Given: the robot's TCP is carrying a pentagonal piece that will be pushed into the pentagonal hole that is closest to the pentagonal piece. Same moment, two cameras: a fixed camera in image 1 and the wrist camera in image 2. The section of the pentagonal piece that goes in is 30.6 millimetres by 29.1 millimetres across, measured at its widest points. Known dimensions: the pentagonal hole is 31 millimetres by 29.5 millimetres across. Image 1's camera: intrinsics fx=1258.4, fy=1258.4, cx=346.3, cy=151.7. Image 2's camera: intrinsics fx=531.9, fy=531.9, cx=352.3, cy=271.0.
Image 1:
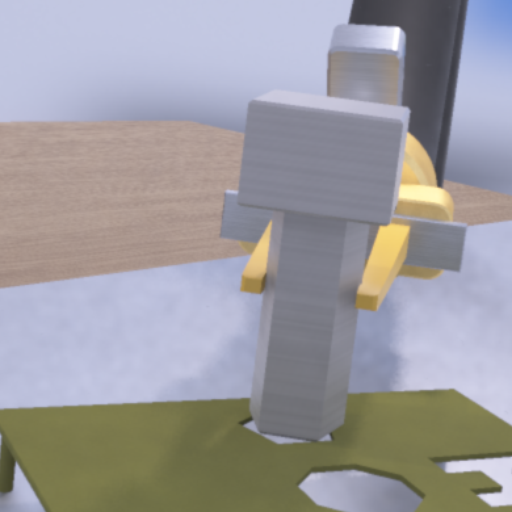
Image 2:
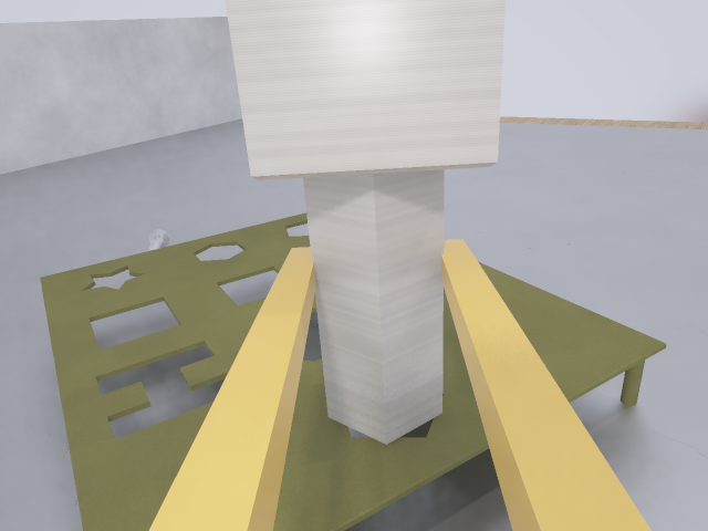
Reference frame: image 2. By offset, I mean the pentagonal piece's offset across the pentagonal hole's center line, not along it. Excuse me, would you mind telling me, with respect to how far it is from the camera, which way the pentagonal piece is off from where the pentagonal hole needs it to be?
Too near the camera
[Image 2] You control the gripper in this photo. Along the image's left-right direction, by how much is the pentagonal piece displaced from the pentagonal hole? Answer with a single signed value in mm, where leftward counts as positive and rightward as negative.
+1.3 mm
